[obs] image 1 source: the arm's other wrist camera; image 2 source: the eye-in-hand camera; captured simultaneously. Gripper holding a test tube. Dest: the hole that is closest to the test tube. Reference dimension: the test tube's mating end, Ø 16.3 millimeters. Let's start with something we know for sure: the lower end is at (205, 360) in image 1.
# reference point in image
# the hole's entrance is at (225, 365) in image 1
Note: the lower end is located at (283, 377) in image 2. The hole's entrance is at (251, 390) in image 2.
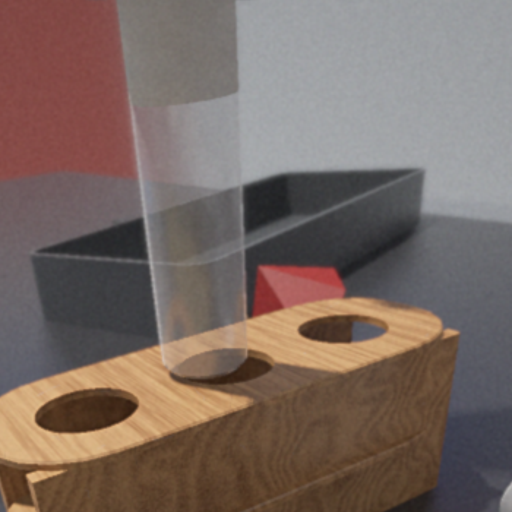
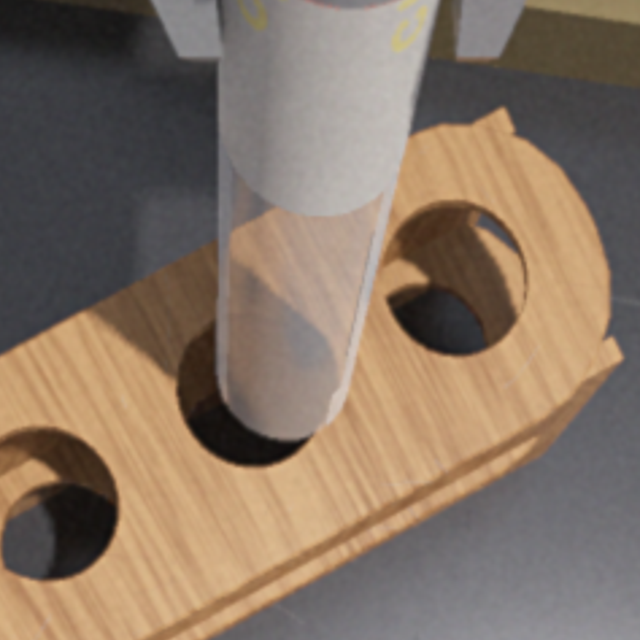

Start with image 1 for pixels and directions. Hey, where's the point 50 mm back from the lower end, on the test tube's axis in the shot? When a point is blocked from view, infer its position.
(179, 40)
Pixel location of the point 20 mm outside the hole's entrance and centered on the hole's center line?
(219, 258)
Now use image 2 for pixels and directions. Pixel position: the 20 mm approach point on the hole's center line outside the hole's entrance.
(256, 318)
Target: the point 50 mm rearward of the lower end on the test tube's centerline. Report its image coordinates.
(320, 61)
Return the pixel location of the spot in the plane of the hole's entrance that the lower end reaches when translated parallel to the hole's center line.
(282, 382)
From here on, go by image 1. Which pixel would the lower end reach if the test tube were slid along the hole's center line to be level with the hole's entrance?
(205, 369)
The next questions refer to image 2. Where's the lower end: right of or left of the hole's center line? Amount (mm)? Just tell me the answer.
Right, 4 mm
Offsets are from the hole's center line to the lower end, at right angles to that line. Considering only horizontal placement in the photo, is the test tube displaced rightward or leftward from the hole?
It's displaced rightward.
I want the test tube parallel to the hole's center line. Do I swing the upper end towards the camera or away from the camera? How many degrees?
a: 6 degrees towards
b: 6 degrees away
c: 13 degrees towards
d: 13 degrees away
a
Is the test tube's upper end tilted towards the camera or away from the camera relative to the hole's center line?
Away
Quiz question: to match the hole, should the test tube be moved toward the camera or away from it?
Toward it
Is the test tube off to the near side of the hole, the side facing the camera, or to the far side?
far
